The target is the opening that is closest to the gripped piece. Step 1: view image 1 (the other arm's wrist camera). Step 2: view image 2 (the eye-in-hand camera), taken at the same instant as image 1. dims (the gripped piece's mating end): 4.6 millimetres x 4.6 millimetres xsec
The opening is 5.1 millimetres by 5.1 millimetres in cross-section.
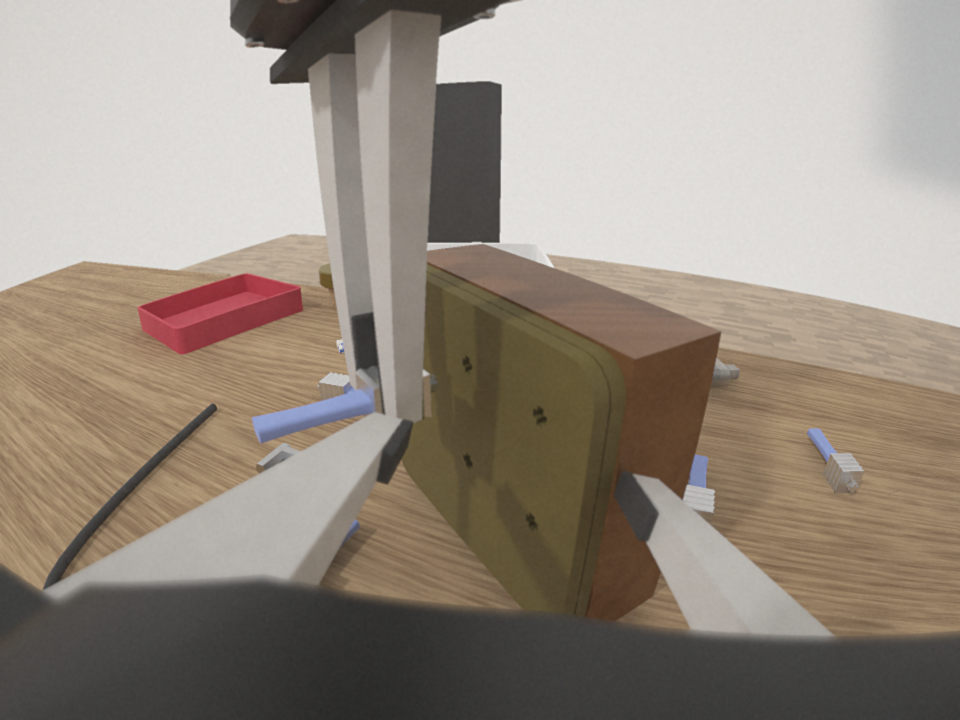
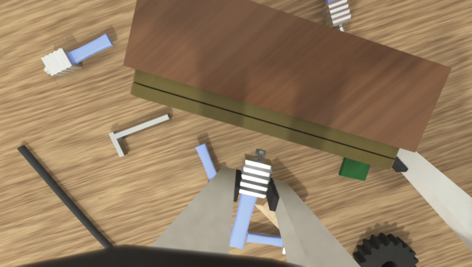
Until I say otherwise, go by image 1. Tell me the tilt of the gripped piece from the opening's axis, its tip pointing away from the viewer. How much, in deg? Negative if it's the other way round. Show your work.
Tip at (434, 382)
30 mm back along its center line: (327, 411)
If it were straight, that would be at (325, 410)
The difference has a component of 1.1 px toward the viewer
At about 0.76 px/mm, that's 1.1 / 0.76 = 1.4 mm
Its back end leans asin(1.4 / 30) = 3° that way, so its tip points away from the viewer
So: 3
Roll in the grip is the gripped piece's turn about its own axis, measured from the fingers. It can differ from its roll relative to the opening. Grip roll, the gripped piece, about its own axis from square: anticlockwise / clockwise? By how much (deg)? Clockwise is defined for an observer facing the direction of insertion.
3° clockwise
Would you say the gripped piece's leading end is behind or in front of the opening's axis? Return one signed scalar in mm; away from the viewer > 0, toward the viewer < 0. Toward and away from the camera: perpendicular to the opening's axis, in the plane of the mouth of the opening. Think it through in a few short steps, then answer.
Image 1: tip at (434, 382), opening at (467, 365)
Image 2: tip at (261, 149), opening at (269, 130)
Let g be the gap along the axis, d the offset away from image 1's camera, and s the offset downward in image 1
s ≈ 2.4 mm
In image 1 it looks 9.6 mm out along the axis: 0.89 g + 0.45 d = 9.6
In image 2 it looks -0.7 mm across the axis (right is positive): -0.96 d + 0.29 s = -0.7
Solving: g = 10.1 mm, d = 1.5 mm
So: 1.5
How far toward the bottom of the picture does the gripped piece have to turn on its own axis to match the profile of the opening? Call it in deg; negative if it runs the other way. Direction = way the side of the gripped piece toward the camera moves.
1
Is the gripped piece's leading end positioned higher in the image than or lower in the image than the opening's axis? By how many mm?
2.4 mm lower
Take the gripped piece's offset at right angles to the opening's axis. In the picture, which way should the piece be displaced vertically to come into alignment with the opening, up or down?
Up
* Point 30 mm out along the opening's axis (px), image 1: (362, 391)
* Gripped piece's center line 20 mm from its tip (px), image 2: (250, 190)
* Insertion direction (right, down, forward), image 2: [0.28, -0.95, -0.16]
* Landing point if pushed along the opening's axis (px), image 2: (267, 128)
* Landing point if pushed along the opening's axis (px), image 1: (467, 374)
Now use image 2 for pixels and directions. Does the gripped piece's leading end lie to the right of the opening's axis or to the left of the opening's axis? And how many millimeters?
0.7 mm left
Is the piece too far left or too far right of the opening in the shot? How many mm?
Left, 0.7 mm
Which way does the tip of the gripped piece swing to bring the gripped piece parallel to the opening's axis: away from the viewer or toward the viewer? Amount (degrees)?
0°
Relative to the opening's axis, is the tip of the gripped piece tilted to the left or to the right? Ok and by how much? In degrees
3° left
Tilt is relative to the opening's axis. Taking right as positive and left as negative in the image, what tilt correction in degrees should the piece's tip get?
3°
